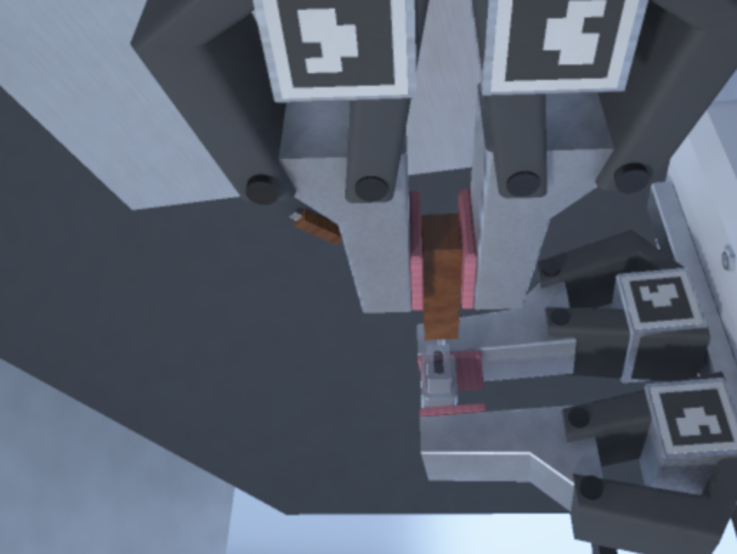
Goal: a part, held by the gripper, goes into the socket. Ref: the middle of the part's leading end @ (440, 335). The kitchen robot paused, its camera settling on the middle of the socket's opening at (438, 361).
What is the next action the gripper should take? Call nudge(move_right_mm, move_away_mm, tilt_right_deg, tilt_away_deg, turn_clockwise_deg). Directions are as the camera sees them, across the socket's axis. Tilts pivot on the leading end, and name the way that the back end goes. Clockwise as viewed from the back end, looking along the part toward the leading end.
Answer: nudge(-0.3, -0.1, 0, 0, 0)
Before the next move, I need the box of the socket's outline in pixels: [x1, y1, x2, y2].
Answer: [433, 349, 444, 373]
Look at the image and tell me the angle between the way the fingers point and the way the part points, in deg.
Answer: 0.4
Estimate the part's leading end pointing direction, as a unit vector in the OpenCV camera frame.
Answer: [0.03, 0.62, 0.79]
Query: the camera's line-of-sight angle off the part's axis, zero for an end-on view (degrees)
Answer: 33.3
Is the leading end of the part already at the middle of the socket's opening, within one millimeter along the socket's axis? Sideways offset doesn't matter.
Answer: No
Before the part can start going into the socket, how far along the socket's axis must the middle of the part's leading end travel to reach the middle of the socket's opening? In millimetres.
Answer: 10 mm
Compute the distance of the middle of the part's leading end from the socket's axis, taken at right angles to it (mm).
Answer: 0
